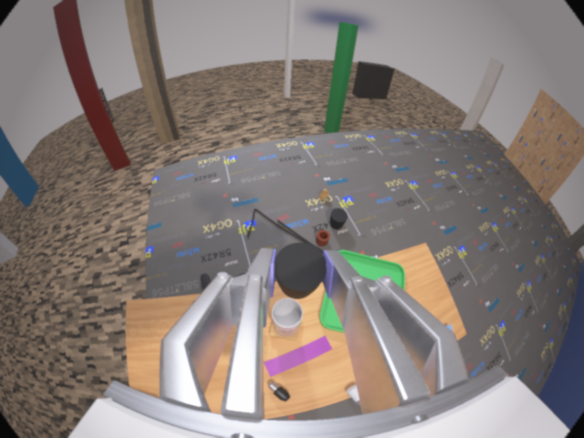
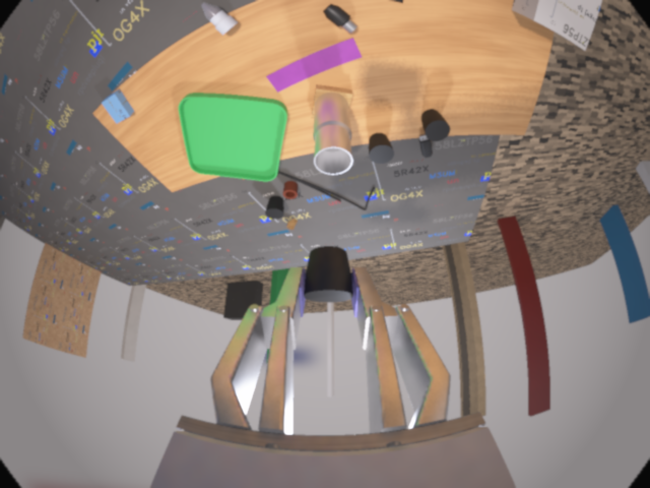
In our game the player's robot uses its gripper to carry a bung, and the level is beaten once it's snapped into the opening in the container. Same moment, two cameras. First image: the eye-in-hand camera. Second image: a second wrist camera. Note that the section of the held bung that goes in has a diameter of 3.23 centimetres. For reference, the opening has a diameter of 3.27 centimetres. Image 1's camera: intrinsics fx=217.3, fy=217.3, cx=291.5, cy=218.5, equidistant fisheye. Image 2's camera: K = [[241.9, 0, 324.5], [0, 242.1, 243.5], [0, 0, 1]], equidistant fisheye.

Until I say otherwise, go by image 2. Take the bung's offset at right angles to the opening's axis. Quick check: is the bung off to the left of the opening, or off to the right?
It's off to the left.
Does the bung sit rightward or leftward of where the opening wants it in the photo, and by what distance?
Leftward, 5 mm
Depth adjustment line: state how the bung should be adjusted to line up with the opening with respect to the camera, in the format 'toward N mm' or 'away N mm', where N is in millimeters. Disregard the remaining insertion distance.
toward 6 mm
